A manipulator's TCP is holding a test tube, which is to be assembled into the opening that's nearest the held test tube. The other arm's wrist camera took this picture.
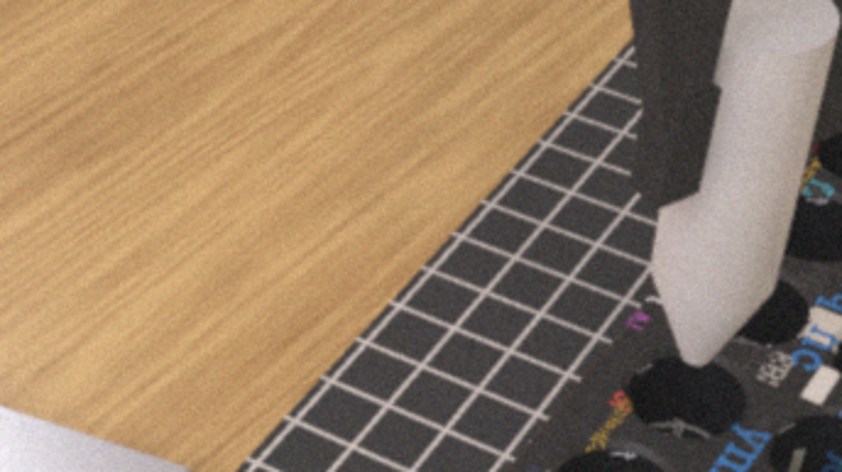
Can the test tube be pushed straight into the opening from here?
Yes. It's lined up and straight, so push it straight in.
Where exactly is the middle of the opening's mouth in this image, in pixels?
(687, 391)
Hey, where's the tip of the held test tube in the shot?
(696, 355)
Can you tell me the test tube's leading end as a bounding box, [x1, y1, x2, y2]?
[681, 345, 711, 365]
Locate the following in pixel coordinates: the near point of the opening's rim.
(679, 432)
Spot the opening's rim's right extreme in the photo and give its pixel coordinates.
(747, 401)
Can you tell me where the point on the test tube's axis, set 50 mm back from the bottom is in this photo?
(753, 74)
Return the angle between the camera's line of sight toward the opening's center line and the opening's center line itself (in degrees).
47.1°
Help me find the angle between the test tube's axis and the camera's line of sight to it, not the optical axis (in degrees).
48.5°
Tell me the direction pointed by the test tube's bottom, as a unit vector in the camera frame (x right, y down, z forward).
[-0.01, 0.60, 0.80]
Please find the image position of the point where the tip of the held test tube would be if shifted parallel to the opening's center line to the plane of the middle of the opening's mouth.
(689, 390)
